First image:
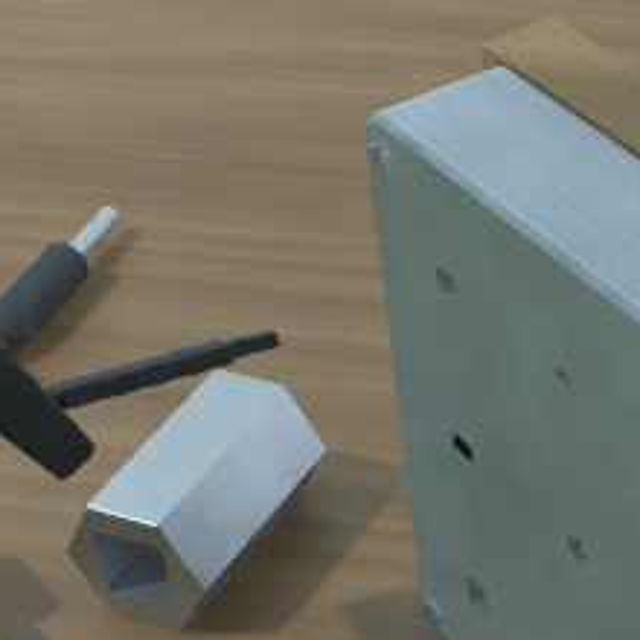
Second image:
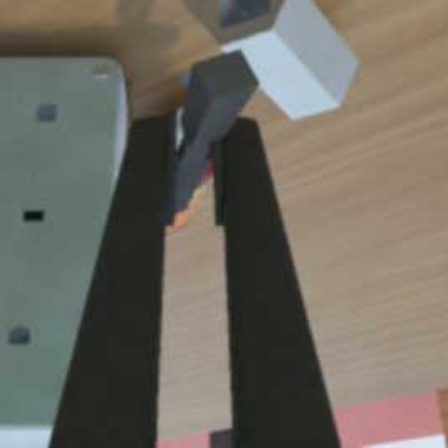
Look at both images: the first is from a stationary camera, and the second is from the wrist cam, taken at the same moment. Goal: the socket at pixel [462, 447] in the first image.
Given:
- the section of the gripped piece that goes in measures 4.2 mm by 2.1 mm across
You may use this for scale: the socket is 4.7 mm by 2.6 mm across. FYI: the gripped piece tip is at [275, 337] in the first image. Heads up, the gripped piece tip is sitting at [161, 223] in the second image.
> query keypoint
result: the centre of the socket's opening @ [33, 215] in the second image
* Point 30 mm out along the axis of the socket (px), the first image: [271, 534]
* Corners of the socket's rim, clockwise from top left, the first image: [453, 431], [471, 448], [472, 463], [454, 446]
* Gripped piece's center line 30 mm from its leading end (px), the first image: [68, 394]
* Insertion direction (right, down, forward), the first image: [0.83, -0.39, 0.40]
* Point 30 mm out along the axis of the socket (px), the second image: [11, 156]
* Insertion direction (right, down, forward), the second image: [0.00, 0.60, 0.80]
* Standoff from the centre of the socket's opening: 11.6 mm
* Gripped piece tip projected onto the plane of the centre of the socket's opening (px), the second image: [162, 244]
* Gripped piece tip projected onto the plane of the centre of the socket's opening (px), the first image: [346, 308]
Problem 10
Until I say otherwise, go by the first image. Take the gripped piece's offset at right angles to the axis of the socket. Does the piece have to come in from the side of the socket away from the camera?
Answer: Yes
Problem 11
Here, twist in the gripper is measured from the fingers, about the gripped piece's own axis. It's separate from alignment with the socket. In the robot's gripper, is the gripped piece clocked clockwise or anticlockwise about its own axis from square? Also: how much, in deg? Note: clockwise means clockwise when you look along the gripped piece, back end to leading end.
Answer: Anticlockwise, 26.0 degrees
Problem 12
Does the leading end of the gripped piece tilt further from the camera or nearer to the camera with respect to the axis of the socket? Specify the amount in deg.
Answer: Nearer, 8.7 degrees
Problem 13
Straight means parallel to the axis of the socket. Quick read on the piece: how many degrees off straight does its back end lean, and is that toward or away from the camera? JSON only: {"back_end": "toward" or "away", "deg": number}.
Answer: {"back_end": "away", "deg": 8.7}
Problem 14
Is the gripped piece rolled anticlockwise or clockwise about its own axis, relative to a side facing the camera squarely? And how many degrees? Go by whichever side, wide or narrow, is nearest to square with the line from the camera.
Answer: Hard to tell from this view: probably between 28.0 degrees clockwise and 18.0 degrees anticlockwise. I'd look again from closer, or from another side.
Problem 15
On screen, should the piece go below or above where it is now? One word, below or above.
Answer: below
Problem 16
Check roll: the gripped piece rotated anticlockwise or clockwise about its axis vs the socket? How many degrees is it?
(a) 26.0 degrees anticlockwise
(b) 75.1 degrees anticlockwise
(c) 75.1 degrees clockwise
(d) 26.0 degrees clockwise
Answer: a
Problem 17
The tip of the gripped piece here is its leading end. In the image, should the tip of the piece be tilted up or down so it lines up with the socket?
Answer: up
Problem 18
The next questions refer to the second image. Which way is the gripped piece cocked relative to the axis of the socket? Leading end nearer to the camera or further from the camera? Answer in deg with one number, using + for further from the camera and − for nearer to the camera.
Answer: +3.5
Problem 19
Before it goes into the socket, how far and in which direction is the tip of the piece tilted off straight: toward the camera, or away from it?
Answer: 3.5° away from the camera
